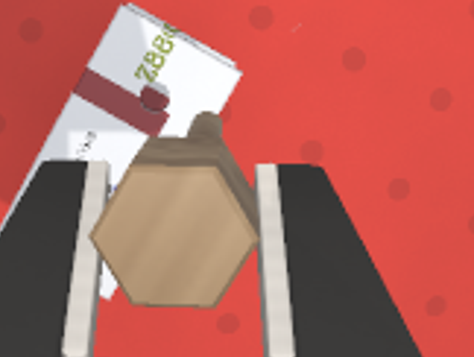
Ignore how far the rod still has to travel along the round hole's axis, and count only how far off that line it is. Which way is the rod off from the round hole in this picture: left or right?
right
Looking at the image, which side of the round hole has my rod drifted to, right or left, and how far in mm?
Right, 9.0 mm
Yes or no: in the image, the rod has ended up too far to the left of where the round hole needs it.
No
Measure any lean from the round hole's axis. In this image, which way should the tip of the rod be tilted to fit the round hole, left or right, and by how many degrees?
Left, 4 degrees
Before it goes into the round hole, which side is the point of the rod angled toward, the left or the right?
It's angled toward the right.
